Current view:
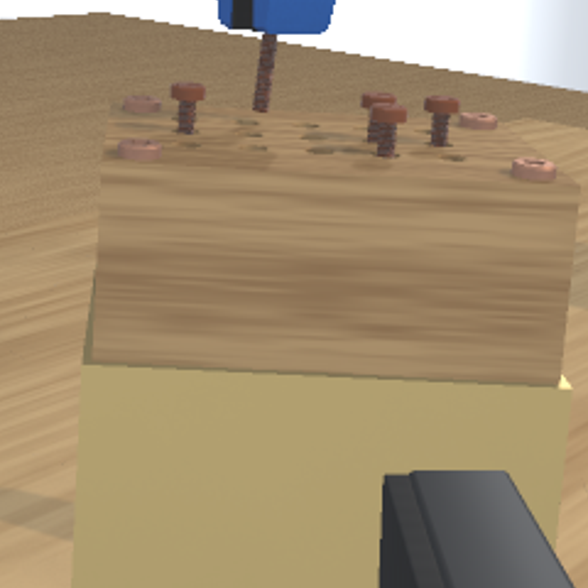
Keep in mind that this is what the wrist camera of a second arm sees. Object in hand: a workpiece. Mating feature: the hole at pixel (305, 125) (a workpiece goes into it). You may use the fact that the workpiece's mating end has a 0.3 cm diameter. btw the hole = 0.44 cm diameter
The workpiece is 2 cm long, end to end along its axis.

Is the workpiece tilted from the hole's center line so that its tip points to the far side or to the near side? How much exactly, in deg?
Unclear from this view: somewhere between 27 deg to the near side and 7 deg to the far side. A closer look or another angle would help.
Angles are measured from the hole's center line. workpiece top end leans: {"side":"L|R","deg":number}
{"side":"R","deg":4}
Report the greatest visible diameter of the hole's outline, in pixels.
26
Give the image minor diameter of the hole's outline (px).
5
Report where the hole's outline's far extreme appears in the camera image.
(305, 122)
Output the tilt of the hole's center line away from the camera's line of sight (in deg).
79
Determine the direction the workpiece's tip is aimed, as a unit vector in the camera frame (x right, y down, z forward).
[-0.12, 0.97, 0.20]
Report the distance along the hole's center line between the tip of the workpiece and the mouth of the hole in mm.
1.7 mm
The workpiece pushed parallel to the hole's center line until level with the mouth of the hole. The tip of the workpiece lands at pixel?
(259, 120)
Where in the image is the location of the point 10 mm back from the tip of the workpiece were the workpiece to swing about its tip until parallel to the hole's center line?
(264, 52)
